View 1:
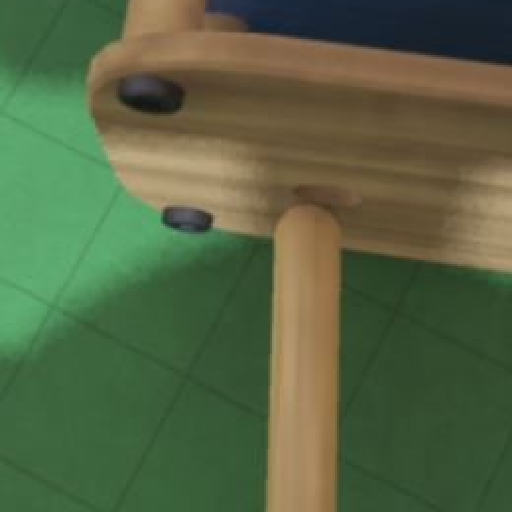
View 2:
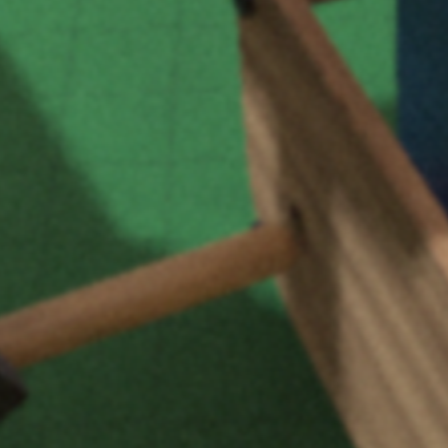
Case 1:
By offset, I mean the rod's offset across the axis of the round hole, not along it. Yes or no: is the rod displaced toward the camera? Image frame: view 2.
No
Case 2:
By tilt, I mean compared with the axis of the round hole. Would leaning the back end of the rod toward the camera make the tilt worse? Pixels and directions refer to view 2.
Yes
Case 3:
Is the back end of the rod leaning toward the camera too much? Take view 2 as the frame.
Yes
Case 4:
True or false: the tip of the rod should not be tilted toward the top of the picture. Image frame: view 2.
True
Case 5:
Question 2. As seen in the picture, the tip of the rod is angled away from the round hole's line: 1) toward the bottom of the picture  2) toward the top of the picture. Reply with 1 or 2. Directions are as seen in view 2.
2
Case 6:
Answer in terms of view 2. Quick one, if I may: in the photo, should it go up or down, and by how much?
Up, 1 mm
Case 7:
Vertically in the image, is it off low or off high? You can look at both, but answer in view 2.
Low
